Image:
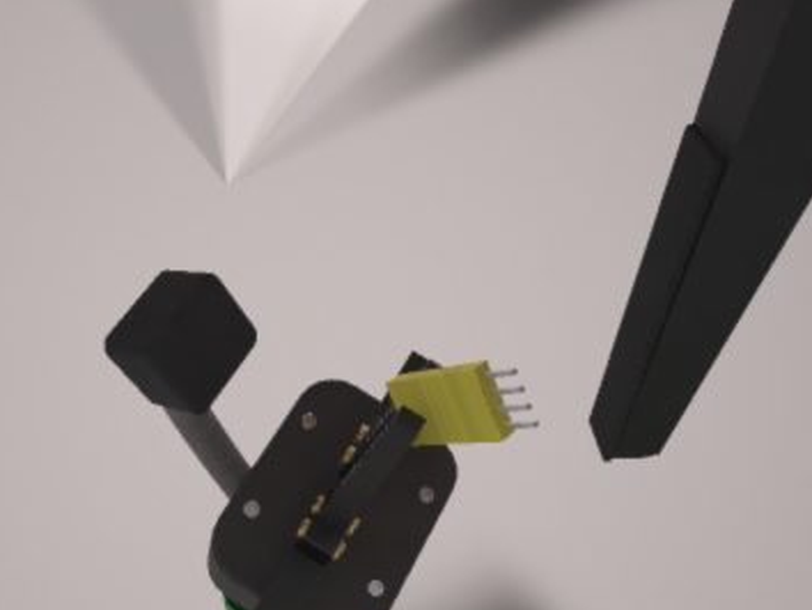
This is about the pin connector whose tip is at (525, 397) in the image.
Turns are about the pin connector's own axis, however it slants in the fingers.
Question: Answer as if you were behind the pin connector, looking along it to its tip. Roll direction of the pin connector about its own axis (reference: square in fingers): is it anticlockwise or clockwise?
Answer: Anticlockwise
